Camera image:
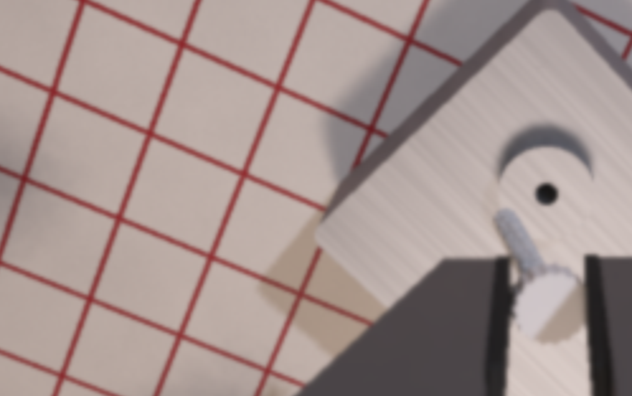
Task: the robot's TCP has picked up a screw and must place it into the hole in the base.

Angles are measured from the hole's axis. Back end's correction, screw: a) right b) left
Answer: b
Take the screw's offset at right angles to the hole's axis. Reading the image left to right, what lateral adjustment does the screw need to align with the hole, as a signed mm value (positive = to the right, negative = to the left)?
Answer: +7 mm
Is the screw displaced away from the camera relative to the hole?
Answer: No
